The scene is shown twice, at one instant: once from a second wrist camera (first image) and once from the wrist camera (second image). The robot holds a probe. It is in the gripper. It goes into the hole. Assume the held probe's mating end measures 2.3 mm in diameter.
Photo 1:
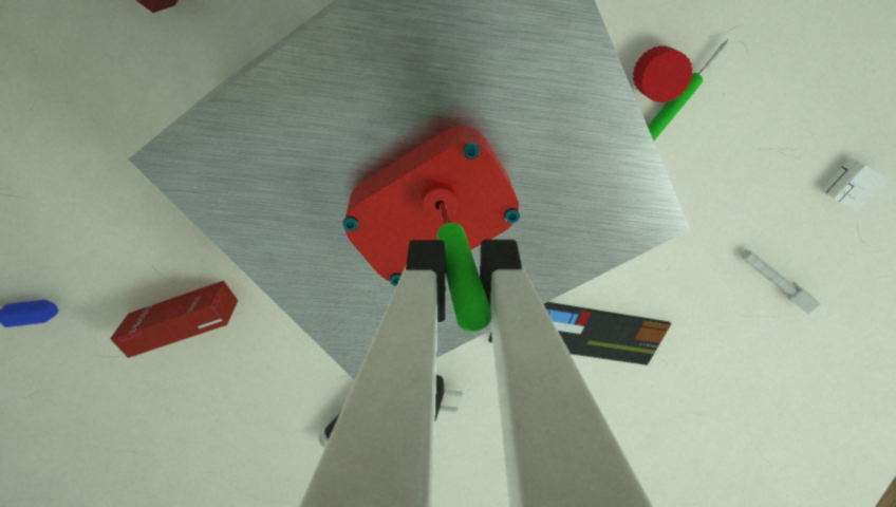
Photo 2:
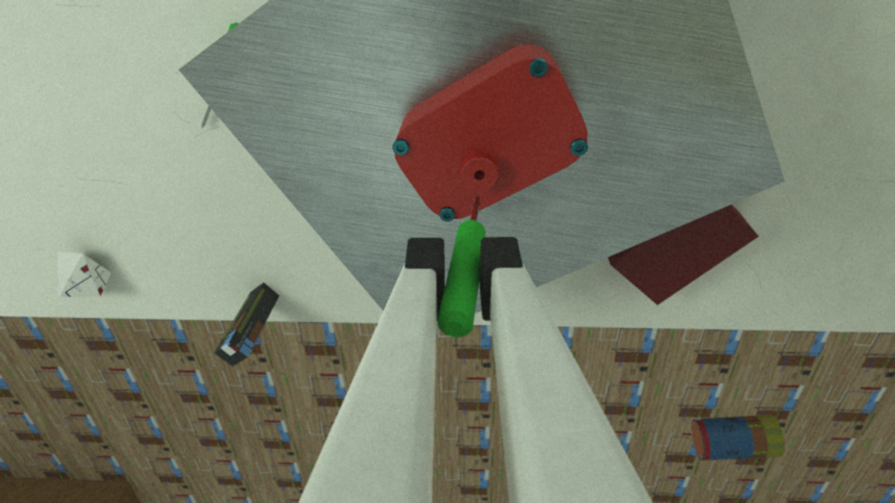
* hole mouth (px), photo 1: (439, 205)
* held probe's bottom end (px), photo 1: (441, 202)
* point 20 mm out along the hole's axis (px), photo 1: (442, 230)
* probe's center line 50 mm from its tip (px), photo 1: (462, 276)
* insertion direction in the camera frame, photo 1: [-0.06, -0.53, 0.85]
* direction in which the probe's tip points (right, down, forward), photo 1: [-0.13, -0.51, 0.85]
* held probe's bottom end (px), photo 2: (478, 195)
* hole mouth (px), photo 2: (479, 175)
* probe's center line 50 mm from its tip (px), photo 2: (463, 278)
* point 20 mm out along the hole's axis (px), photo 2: (479, 201)
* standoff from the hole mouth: 6.7 mm
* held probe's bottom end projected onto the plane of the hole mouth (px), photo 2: (478, 186)
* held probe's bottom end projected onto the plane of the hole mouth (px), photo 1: (440, 194)
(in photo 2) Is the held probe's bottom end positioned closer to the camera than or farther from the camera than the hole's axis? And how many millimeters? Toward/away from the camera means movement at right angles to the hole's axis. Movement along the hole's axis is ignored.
farther, 4.5 mm
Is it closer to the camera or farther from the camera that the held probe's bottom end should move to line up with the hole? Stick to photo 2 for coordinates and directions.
closer
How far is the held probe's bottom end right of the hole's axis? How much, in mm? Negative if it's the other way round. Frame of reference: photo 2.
-0.4
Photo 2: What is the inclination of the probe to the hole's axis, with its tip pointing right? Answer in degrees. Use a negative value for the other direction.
4.1
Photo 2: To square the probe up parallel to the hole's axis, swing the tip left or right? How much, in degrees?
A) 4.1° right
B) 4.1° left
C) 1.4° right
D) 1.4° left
B
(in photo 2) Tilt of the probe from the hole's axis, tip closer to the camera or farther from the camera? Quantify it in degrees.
closer, 0.9°
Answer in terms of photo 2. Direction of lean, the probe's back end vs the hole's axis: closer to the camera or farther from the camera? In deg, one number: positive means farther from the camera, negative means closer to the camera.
0.9
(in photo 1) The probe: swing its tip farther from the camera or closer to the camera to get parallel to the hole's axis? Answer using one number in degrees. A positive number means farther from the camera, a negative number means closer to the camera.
-0.6
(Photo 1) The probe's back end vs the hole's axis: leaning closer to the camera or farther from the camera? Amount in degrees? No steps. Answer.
closer, 0.6°
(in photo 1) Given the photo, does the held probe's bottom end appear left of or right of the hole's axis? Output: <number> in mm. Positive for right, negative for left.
0.7
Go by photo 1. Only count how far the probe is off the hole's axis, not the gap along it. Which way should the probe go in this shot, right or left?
It should go left.
